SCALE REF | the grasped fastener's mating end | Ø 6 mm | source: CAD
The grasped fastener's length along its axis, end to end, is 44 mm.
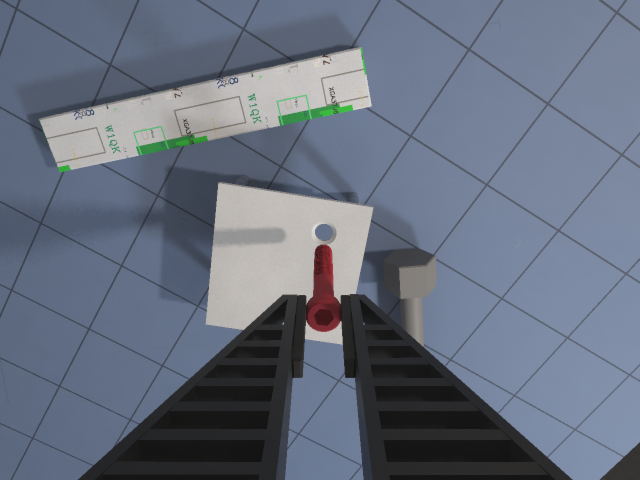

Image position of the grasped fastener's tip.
(323, 252)
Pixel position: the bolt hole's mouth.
(323, 233)
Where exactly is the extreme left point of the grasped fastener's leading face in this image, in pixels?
(314, 251)
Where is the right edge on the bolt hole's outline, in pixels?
(333, 233)
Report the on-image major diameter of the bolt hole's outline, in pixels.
18 px
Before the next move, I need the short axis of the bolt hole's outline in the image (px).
17 px
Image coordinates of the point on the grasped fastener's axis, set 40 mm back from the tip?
(323, 309)
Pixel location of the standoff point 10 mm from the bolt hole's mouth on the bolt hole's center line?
(323, 243)
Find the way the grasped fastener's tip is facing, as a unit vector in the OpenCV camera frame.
[0.01, -0.36, 0.93]
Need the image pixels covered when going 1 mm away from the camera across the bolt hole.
2.6
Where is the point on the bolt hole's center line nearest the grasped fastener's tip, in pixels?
(323, 252)
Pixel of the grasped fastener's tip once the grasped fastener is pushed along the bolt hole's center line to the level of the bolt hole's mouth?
(323, 233)
